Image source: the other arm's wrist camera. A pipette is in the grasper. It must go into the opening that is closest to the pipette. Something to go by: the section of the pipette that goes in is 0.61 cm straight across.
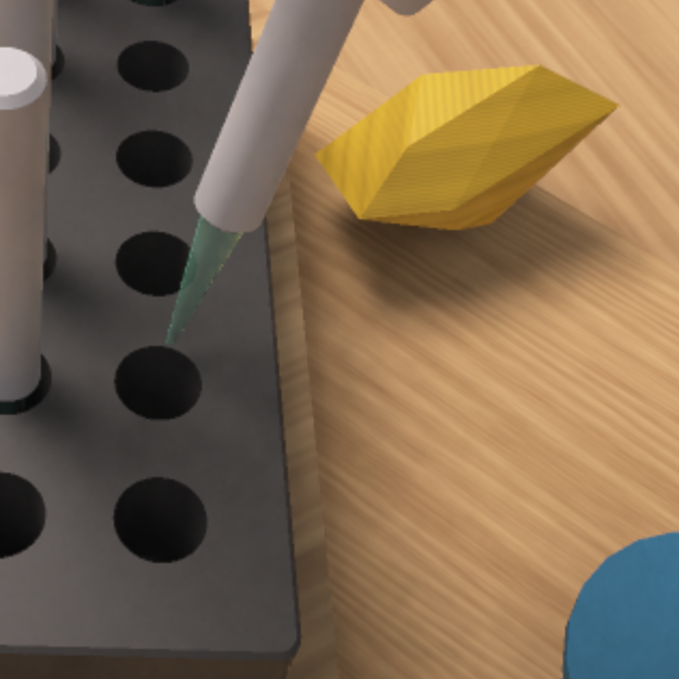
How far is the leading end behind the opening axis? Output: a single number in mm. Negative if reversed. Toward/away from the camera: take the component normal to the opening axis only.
5.1
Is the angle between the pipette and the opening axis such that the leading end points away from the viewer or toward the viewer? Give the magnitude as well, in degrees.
toward, 12 degrees
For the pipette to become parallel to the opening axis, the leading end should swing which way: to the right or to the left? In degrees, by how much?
right, 11 degrees
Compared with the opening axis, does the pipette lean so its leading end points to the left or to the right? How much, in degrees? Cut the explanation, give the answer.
left, 11 degrees
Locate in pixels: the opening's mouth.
[158, 382]
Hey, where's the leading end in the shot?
[170, 342]
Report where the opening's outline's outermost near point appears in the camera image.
[152, 419]
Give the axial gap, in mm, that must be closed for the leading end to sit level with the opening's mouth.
2.6 mm
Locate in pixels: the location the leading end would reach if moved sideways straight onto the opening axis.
[159, 372]
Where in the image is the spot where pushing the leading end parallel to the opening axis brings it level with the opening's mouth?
[168, 352]
